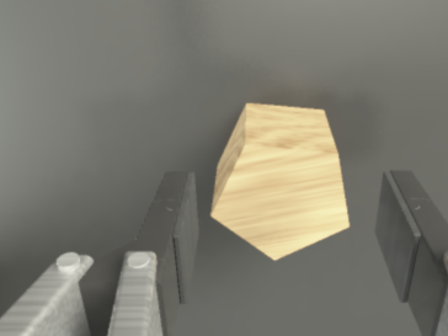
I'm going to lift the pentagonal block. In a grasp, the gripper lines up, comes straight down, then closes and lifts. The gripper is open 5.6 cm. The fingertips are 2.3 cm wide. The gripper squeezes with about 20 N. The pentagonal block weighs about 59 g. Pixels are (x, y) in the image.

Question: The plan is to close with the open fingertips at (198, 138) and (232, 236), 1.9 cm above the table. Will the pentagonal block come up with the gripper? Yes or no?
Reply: No
